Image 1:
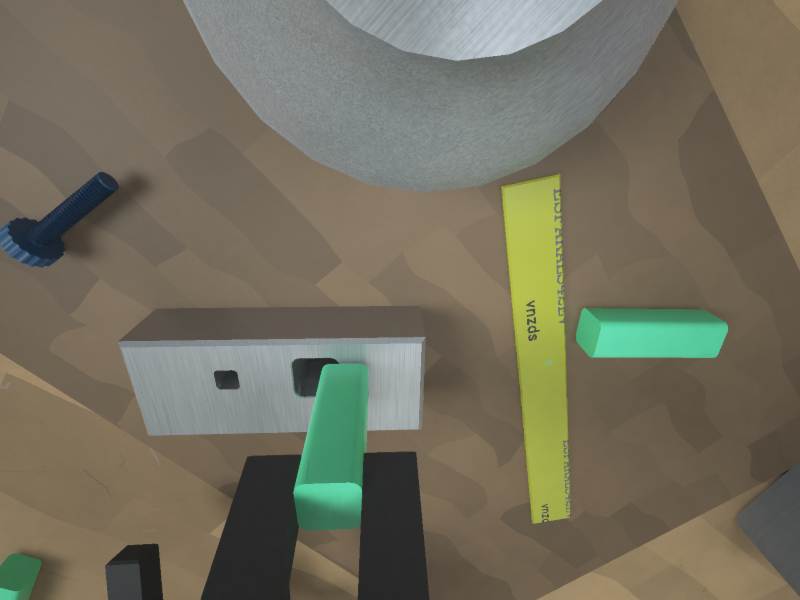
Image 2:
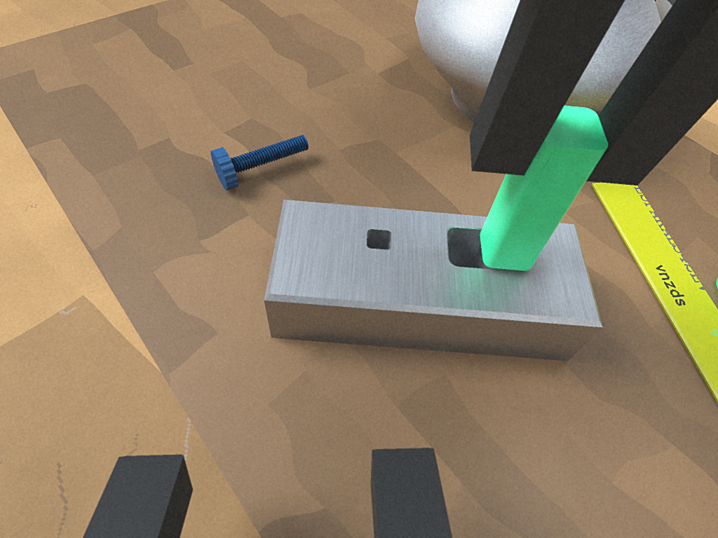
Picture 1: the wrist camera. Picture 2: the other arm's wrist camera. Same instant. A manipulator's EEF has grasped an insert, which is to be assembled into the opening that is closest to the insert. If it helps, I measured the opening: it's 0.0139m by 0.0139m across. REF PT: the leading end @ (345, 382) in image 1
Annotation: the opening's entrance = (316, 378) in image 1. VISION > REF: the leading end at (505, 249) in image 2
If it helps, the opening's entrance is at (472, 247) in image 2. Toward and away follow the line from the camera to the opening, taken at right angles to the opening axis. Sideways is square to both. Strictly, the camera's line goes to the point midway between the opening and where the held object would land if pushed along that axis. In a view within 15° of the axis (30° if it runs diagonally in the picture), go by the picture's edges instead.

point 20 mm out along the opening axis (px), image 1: (305, 424)
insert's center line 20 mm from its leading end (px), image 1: (339, 429)
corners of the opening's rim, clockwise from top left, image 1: (290, 359), (338, 358), (341, 396), (295, 397)
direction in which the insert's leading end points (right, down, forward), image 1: [-0.04, -0.41, 0.91]
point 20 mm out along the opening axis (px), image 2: (493, 198)
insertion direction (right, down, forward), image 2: [-0.06, 0.57, 0.82]
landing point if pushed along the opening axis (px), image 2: (504, 252)
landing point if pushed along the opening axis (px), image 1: (346, 380)
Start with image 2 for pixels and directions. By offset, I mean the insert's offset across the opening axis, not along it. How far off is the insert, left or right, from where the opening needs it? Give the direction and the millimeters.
8.4 mm right
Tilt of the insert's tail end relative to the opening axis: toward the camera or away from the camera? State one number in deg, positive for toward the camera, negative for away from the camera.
0
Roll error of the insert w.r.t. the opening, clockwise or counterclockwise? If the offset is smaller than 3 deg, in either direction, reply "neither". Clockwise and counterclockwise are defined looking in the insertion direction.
neither
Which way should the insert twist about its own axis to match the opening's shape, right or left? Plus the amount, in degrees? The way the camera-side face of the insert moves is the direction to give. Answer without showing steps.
0 deg
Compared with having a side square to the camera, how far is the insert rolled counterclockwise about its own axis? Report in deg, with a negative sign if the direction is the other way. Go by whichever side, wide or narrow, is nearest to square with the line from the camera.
28
